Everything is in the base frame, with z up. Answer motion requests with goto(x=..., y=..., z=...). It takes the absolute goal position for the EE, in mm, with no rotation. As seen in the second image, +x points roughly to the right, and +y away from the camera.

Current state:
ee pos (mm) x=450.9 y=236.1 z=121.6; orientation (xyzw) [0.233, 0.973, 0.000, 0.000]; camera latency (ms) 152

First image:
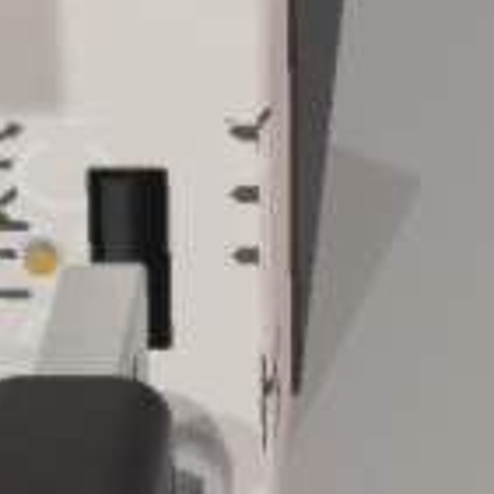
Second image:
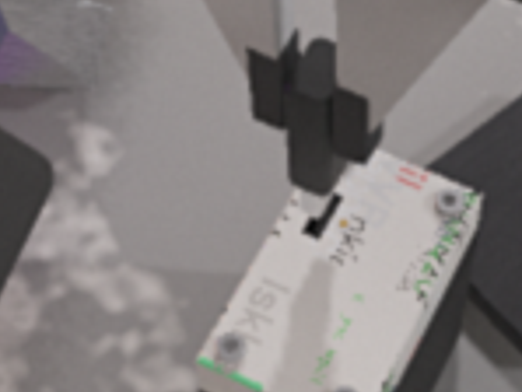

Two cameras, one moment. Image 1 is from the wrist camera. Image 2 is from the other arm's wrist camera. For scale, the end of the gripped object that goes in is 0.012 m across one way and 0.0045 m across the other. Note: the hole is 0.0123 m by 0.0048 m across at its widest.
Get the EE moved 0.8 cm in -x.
goto(x=442.9, y=236.1, z=121.6)

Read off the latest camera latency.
152 ms

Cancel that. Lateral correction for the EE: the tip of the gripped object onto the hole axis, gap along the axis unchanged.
goto(x=450.9, y=236.1, z=121.6)
